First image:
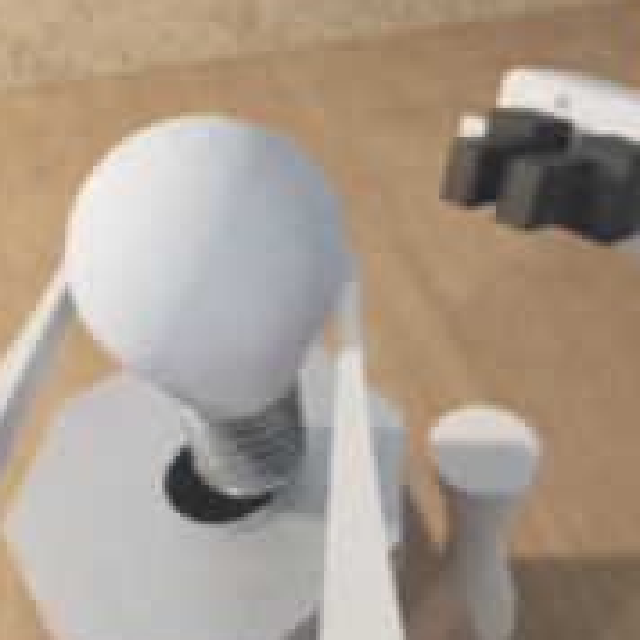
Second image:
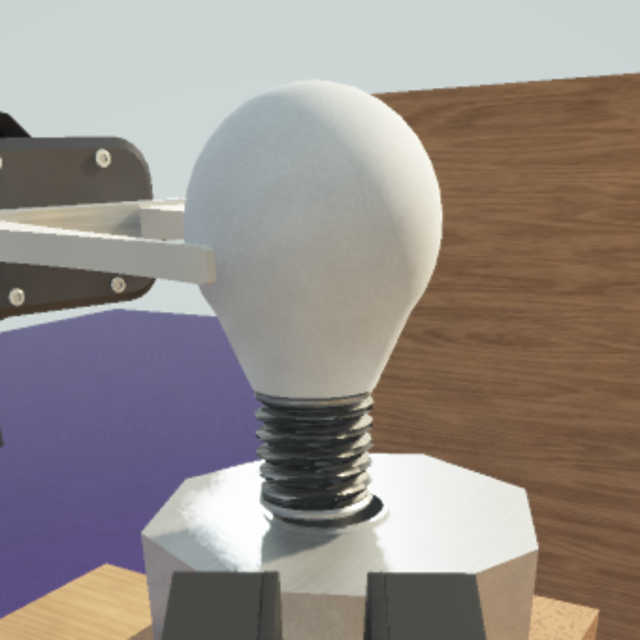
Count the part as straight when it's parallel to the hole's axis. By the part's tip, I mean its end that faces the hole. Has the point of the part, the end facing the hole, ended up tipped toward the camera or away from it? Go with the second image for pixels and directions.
Toward the camera
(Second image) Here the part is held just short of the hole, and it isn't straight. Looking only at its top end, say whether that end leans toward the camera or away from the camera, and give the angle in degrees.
Away from the camera, 2°
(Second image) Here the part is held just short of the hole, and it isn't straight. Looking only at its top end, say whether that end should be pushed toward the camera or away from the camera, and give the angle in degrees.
Toward the camera, 2°
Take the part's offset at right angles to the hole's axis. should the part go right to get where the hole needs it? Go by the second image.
yes
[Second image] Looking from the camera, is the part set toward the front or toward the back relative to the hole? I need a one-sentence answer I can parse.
It is set toward the front.
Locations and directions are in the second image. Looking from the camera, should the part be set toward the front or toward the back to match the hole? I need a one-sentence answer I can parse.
It should be set toward the back.
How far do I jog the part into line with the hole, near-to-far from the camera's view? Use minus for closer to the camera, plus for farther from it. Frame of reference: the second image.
+7 mm
